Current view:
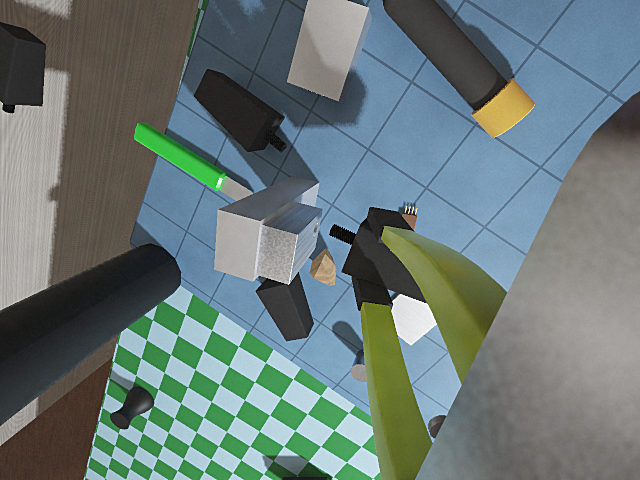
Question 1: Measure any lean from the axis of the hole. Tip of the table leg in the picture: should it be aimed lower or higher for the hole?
lower

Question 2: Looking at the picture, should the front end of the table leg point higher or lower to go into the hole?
lower

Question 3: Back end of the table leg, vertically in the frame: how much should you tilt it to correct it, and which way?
9°, up

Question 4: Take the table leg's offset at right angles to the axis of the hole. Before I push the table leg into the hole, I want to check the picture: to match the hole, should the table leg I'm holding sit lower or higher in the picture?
lower

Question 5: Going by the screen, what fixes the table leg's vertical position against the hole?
Bring it lower

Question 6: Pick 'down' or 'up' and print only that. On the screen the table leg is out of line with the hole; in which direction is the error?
up
